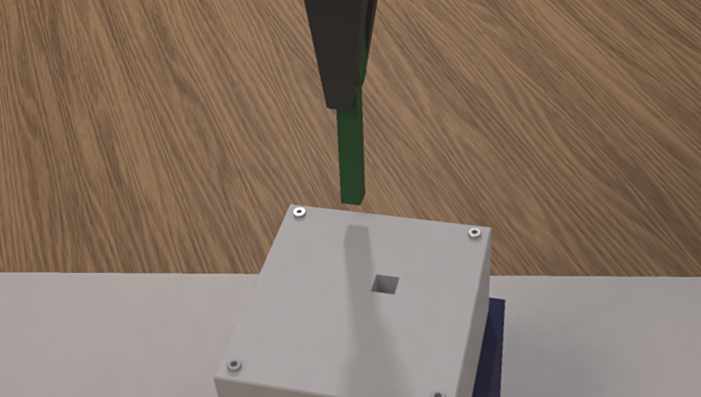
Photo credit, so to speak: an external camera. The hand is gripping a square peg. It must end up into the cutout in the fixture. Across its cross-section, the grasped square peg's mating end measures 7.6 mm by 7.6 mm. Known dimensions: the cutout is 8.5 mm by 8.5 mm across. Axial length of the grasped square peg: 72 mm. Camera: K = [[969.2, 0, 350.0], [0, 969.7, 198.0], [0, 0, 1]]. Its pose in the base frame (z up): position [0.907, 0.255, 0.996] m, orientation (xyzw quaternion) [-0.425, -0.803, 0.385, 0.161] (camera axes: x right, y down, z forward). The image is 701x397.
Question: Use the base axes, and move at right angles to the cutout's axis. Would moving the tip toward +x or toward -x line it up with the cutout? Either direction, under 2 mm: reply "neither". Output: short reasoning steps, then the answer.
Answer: Move to the right ≈ 9.3 mm, along [-0.62, 0.79, 0.00]
Move further from the camera ≈ -38.2 mm, along [-0.79, -0.62, 0.00]
x: 9.3 × -0.62 + -38.2 × -0.79 = 24.4 mm
=> +x

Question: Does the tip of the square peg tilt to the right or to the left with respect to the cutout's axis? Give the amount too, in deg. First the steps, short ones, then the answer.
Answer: Tip at (353, 199)
30 mm back along its center line: (350, 130)
If it were straight, that would be at (347, 135)
The difference has a component of 3.0 px to the right
At about 2.8 px/mm, that's 3.0 / 2.8 = 1.1 mm
Its tail end leans asin(1.1 / 30) = 2° that way, so its tip points to the left
=> 2 degrees left

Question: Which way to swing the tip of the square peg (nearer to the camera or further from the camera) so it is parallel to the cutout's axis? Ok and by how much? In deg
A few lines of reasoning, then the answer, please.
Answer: If it were straight, the square peg would be seen about 49° from end-on
It's seen about 56° from end-on
Its tail end leans 56 - 49 = 7° further from the camera, so its tip points nearer to the camera
=> 7 degrees further

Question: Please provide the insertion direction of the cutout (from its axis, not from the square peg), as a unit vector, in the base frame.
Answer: [0.00, 0.00, -1.00]

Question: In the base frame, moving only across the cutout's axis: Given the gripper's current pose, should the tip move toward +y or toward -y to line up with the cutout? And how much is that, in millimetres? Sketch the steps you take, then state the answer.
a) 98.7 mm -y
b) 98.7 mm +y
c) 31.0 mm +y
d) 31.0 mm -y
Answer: Move to the right ≈ 9.3 mm, along [-0.62, 0.79, 0.00]
Move further from the camera ≈ -38.2 mm, along [-0.79, -0.62, 0.00]
y: 9.3 × 0.79 + -38.2 × -0.62 = 31.0 mm
=> c

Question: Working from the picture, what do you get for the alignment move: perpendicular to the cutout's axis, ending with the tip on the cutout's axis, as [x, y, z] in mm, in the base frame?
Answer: [24.3, 30.9, 0.0]

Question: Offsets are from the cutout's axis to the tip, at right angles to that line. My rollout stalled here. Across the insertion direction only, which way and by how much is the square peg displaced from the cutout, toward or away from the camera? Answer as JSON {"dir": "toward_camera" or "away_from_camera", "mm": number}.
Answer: {"dir": "away_from_camera", "mm": 38.2}

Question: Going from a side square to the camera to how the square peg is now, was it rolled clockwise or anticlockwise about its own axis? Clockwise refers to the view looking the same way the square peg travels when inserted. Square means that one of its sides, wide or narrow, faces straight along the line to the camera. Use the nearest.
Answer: Clockwise

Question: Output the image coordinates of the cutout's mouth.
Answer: (385, 284)

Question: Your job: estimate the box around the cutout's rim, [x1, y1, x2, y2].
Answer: [370, 274, 399, 294]

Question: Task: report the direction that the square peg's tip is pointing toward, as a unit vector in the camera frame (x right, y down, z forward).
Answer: [0.04, 0.83, 0.56]

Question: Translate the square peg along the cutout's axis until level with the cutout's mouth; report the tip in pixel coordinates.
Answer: (354, 214)

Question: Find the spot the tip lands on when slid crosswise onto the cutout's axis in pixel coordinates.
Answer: (384, 269)
